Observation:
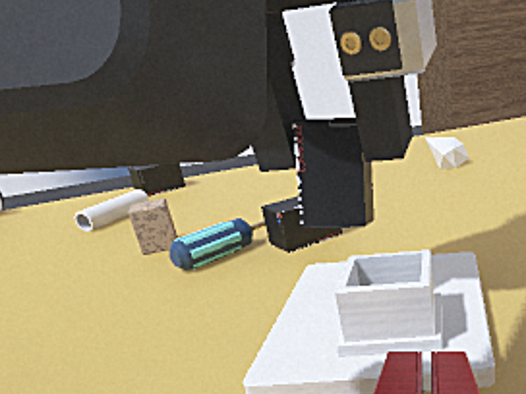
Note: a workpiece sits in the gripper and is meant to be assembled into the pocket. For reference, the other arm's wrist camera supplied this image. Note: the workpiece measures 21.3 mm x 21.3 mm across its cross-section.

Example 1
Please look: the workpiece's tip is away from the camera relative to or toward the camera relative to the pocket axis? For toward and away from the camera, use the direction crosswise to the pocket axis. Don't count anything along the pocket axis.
away
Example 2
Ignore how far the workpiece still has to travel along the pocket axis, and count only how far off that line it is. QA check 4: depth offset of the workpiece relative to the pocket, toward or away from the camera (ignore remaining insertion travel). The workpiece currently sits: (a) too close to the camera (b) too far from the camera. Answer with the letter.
b
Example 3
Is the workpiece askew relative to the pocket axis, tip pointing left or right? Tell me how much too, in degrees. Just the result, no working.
left, 6.0°
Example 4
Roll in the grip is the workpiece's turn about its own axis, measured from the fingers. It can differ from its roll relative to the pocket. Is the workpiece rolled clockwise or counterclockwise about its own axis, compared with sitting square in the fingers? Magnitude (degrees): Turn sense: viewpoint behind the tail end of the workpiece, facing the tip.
counterclockwise, 8.1°
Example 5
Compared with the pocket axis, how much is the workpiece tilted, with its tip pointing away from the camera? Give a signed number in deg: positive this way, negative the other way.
-12.3
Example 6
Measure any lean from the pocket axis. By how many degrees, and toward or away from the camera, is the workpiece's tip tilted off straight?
12.3 degrees, toward the camera.
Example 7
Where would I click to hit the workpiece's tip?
(339, 224)
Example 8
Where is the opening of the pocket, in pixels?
(385, 269)
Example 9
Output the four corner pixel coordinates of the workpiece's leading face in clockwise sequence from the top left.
(303, 228), (317, 222), (372, 221), (364, 227)
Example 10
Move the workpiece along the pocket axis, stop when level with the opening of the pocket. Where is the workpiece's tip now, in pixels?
(343, 250)
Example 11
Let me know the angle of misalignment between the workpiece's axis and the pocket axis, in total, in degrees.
13.7°
